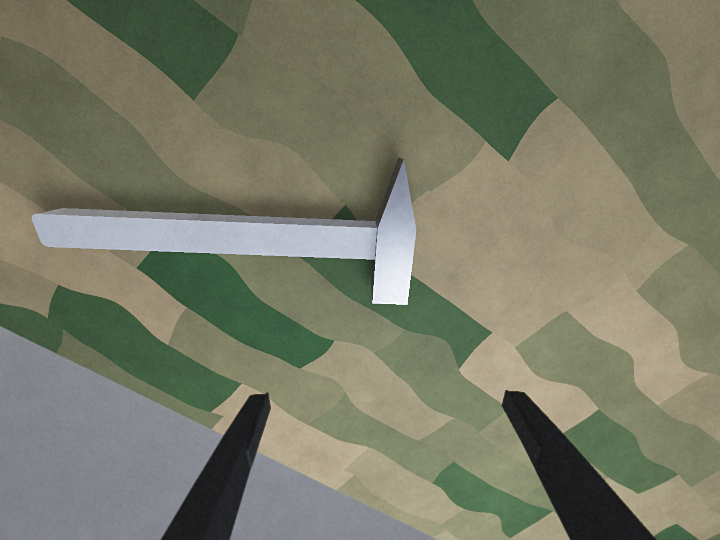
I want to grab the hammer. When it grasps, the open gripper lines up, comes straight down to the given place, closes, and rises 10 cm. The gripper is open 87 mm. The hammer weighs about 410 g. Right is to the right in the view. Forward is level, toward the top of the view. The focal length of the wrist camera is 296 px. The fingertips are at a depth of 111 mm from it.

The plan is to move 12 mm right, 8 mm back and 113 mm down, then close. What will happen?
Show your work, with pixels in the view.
Open fingertips: [329, 285] and [448, 284]
Their height above the table: 12 mm
Way in: clear.
The fingers overlap it by 12 mm from their tips.
Width at the pads: 24 mm
Once gripped, the pads press on it head-on.
Weight: about 410 g
Center of mass: [369, 244], 33 mm horizontally from the middle of where it's gripped
The pads can hold that.
Answer: It's held firmly, and lifts cleanly.

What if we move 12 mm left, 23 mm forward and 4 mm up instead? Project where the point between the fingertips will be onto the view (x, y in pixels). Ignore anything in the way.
[353, 356]

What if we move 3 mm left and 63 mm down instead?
[371, 310]

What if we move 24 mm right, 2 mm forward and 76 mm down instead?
[414, 296]

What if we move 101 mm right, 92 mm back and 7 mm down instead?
[572, 518]

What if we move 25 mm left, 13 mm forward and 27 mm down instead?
[326, 329]

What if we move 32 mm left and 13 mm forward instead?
[299, 373]

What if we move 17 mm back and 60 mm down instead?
[376, 338]

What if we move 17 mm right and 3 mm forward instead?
[432, 392]
